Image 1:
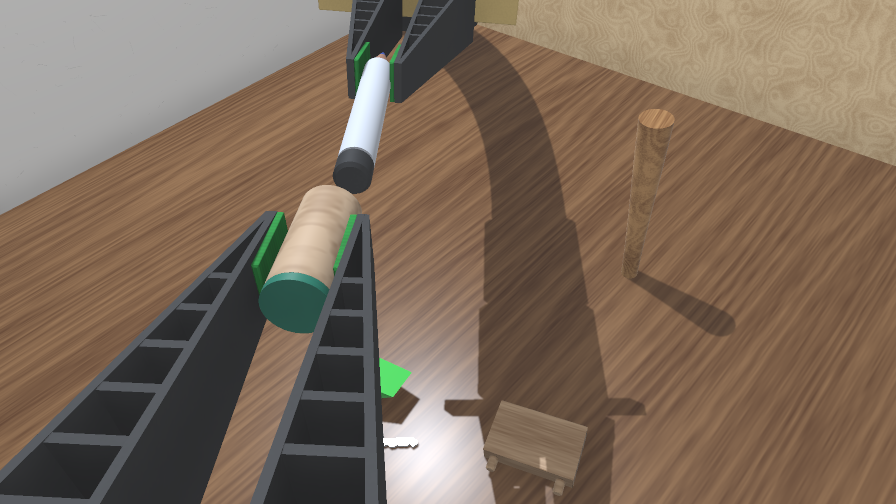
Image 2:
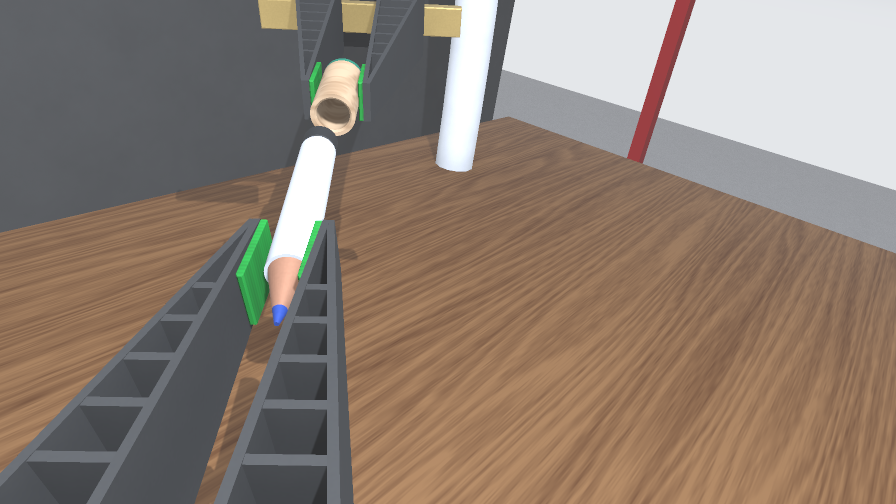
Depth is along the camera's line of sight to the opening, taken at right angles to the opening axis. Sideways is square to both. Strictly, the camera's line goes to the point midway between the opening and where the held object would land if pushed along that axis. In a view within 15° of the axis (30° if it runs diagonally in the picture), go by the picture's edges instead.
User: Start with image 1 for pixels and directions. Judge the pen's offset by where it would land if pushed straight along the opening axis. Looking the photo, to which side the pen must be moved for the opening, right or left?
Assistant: Left
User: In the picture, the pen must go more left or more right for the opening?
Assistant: More left
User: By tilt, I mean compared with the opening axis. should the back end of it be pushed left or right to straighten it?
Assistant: right
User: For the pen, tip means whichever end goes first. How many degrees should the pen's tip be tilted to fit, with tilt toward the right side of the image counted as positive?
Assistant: -3°
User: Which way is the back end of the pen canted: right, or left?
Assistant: It's canted left.
